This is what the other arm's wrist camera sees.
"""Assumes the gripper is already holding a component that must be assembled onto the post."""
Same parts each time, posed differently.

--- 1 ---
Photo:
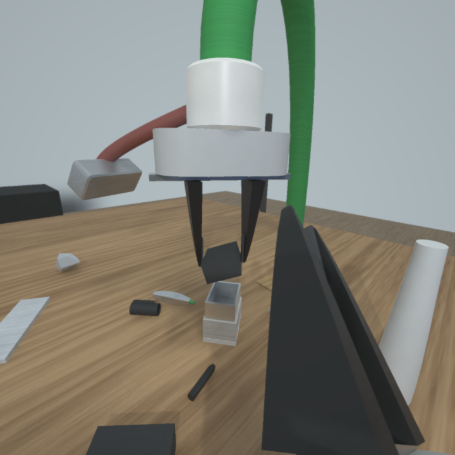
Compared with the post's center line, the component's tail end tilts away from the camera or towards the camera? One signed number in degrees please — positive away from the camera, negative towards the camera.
5
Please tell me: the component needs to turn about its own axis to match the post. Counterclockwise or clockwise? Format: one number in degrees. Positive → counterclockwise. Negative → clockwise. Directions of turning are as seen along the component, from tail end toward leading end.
-7
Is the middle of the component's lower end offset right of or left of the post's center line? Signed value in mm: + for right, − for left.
1.3
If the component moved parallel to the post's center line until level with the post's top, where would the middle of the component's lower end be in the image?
(225, 287)
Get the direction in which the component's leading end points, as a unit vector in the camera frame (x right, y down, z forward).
[0.29, 0.93, 0.22]

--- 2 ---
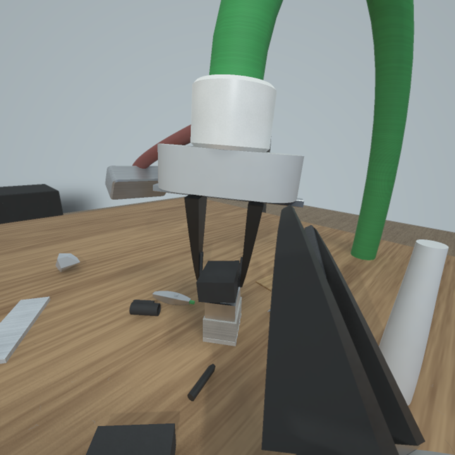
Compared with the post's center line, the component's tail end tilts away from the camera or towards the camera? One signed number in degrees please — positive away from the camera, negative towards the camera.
1
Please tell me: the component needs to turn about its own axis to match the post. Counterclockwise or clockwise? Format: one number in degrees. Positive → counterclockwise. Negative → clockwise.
-1
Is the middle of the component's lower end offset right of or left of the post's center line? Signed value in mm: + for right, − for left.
-2.8
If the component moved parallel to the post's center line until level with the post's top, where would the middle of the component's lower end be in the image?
(221, 295)
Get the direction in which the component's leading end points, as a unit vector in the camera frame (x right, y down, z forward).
[0.07, 0.96, 0.28]

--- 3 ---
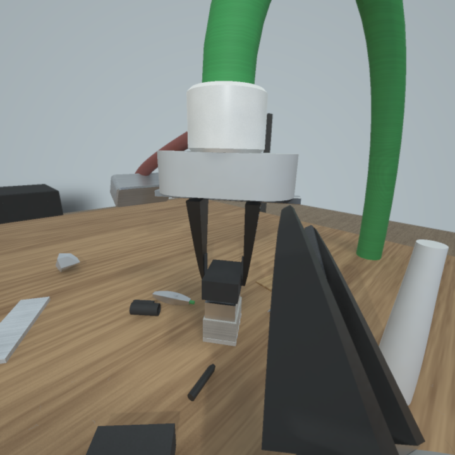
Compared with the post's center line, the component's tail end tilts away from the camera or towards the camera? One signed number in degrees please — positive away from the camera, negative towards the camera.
0
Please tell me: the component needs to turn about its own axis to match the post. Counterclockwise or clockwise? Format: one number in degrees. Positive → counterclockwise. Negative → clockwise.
0
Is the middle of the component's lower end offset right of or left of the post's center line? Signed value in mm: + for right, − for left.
0.0
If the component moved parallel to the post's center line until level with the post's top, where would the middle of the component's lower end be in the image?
(224, 292)
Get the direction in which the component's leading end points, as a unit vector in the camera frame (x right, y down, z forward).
[-0.02, 0.95, 0.30]

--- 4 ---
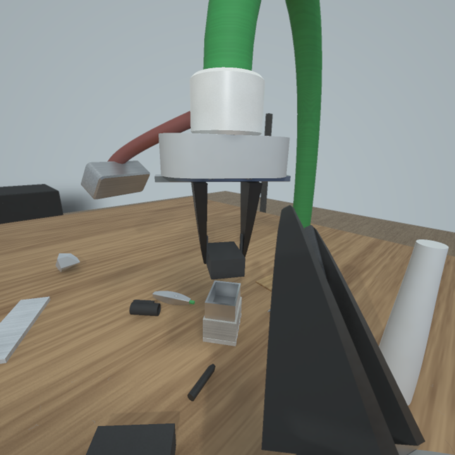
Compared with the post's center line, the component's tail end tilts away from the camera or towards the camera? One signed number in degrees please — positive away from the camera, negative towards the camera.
0
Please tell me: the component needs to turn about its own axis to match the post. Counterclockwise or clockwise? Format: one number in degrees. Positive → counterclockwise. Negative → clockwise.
-22
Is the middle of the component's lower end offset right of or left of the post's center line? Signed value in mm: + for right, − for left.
-1.3
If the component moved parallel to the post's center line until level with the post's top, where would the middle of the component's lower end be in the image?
(223, 282)
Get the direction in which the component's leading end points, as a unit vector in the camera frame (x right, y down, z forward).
[-0.02, 0.95, 0.31]
